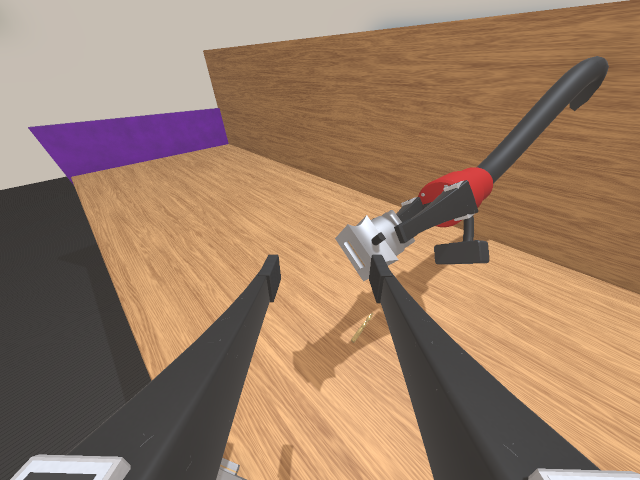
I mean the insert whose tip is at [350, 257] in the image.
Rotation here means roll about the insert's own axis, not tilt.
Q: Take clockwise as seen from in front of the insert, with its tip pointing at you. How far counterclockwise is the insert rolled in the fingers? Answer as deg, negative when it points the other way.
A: 19.0
